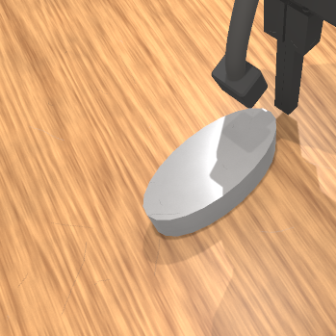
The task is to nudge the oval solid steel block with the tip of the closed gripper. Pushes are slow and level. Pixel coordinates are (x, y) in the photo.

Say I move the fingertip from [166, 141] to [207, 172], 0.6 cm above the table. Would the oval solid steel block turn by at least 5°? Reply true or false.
false
